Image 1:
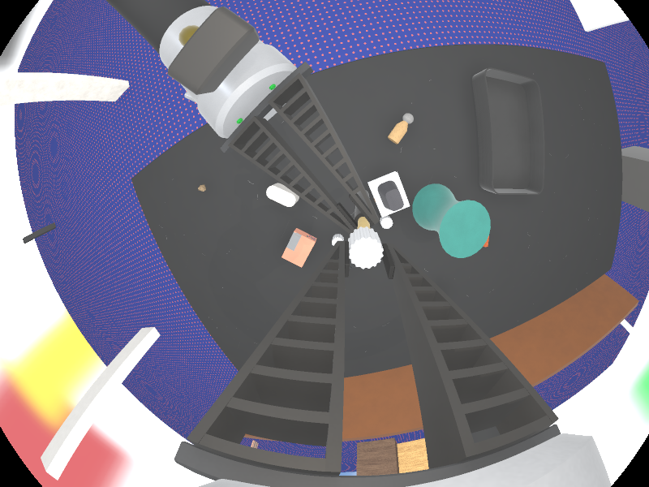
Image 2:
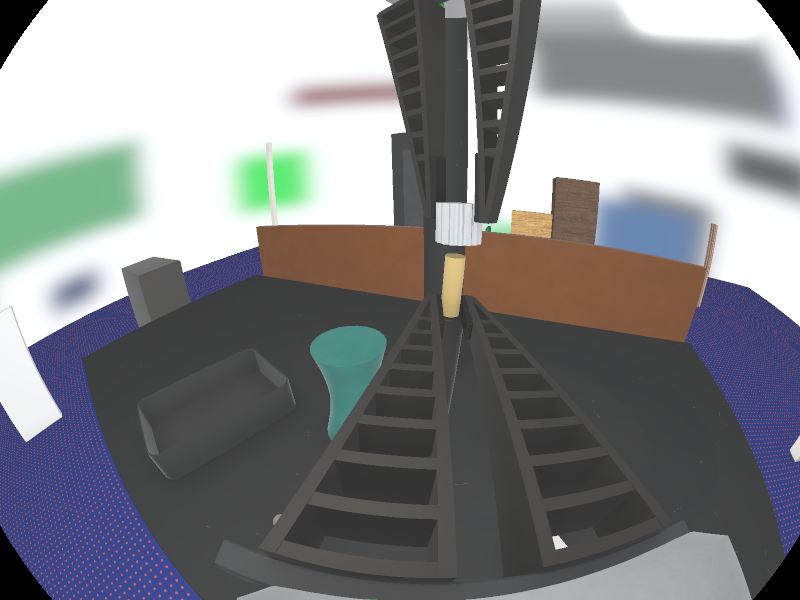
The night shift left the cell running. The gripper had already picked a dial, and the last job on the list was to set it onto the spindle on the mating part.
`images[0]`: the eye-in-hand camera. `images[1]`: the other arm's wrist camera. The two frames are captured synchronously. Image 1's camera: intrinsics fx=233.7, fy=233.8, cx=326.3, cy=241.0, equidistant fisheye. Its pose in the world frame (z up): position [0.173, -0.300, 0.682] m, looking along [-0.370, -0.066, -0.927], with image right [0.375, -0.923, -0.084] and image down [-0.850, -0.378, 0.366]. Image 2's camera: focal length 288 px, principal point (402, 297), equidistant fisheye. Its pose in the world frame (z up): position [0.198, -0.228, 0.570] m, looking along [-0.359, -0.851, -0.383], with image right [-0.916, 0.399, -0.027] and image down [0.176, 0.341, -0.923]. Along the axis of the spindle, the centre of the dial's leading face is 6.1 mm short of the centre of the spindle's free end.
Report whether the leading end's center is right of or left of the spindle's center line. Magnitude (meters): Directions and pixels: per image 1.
0.0002 m left
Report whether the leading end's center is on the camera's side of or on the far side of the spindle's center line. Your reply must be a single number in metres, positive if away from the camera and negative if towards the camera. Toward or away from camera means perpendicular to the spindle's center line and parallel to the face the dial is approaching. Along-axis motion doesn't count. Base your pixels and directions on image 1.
+0.0014
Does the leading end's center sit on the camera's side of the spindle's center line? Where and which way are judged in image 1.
no
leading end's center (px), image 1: (363, 241)
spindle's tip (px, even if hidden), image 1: (364, 235)
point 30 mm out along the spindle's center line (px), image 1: (364, 256)
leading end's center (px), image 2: (458, 241)
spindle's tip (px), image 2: (455, 255)
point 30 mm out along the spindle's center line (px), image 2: (460, 187)
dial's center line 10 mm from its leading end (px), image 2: (459, 219)
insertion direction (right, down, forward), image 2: [-0.04, 0.92, 0.39]
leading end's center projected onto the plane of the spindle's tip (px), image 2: (457, 255)
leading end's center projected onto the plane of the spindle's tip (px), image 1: (363, 237)
